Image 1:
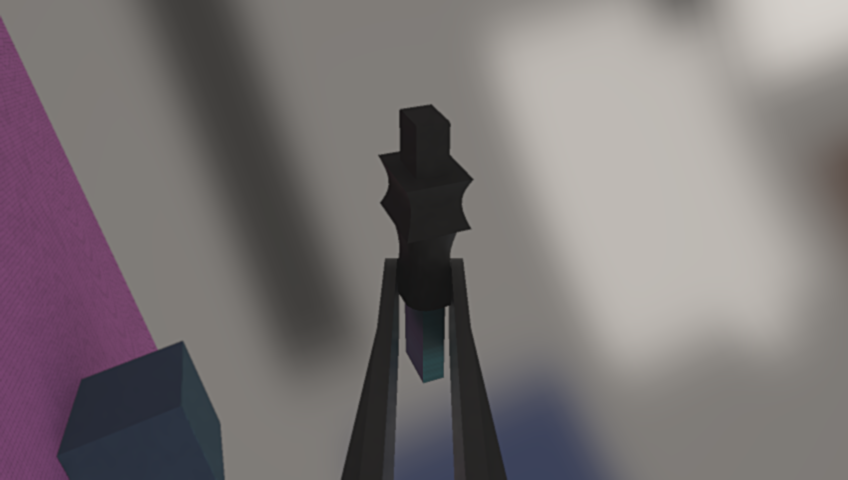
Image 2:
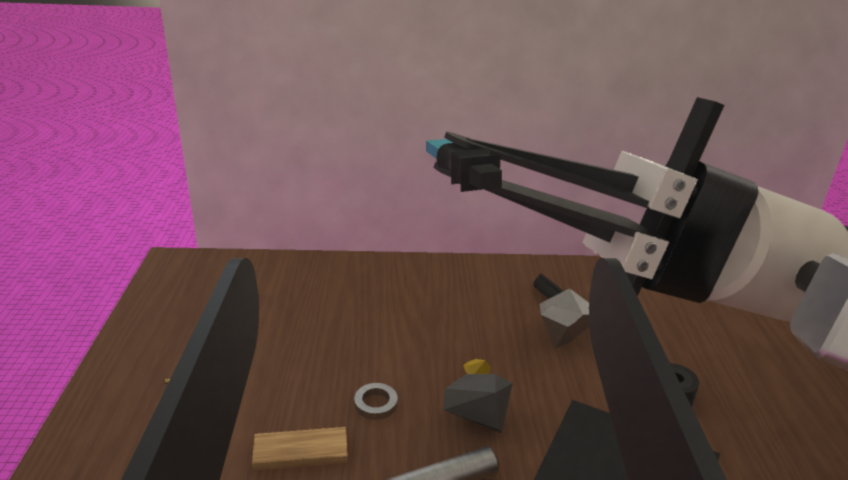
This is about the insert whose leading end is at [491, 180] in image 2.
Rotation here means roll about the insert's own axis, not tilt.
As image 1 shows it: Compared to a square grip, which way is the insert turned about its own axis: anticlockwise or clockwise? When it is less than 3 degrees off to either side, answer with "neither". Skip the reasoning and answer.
anticlockwise
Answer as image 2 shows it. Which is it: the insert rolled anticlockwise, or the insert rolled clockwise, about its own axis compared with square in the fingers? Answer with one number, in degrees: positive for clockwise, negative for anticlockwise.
-22
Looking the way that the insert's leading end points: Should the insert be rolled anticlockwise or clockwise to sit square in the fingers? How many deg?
22 degrees anticlockwise
